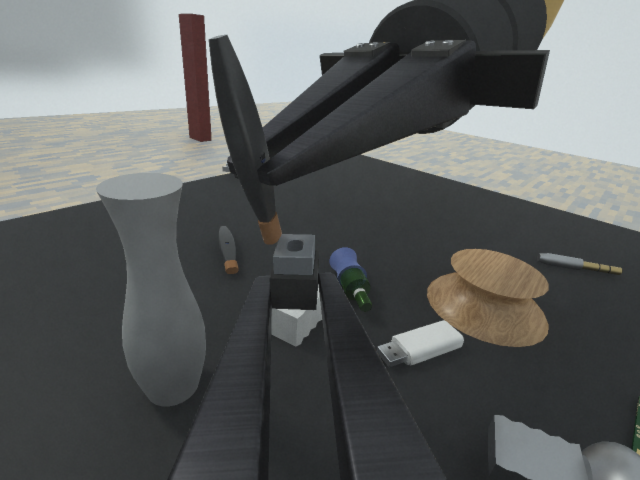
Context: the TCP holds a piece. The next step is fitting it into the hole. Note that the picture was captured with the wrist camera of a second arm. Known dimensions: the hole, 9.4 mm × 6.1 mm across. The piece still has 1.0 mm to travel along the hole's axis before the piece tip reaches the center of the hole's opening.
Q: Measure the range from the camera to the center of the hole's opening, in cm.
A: 13.6 cm

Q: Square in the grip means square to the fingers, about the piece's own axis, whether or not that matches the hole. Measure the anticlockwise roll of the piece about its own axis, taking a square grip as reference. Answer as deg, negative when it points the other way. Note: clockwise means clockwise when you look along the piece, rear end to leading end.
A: 22

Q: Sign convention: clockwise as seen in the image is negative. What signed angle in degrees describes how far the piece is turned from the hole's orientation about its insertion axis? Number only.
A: -16

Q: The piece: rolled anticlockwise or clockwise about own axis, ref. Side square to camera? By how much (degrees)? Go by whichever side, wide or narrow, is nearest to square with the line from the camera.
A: clockwise, 33°

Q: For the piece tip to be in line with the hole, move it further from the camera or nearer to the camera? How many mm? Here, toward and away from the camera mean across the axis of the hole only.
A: nearer, 5 mm

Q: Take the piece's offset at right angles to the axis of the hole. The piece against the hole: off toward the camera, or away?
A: away

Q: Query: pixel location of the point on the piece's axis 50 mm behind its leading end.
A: (238, 110)

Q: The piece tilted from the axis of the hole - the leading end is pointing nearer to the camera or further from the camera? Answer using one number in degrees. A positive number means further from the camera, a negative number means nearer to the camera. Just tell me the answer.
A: 8

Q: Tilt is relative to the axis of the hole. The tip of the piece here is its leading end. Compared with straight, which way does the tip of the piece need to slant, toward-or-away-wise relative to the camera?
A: Toward the camera

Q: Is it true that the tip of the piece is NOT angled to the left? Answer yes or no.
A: yes

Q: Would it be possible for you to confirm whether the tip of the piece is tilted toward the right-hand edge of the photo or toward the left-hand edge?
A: It is tilted toward the right-hand edge.

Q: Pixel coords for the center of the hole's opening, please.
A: (295, 244)

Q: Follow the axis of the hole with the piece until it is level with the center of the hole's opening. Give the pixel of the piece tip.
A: (273, 239)

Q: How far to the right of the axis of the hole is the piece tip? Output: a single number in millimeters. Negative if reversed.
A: -8

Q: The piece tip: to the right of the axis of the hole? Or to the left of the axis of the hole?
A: left

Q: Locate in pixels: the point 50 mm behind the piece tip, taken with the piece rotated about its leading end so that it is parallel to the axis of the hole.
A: (264, 102)
